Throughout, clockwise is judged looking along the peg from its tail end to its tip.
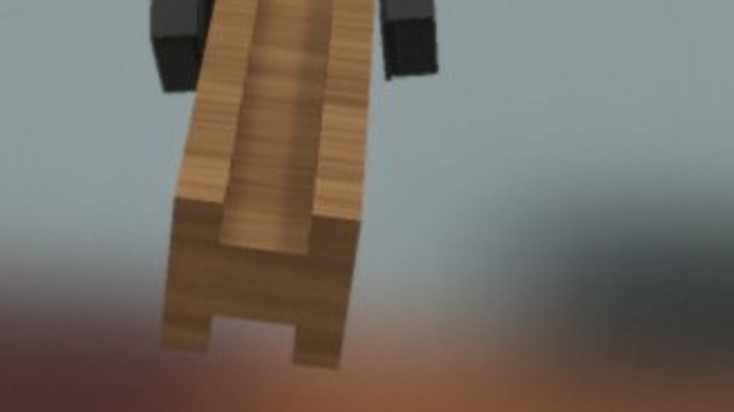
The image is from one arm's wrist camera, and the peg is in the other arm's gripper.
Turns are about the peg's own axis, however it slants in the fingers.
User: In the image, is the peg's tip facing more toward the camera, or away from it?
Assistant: Toward

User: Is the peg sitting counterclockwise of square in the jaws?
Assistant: Yes
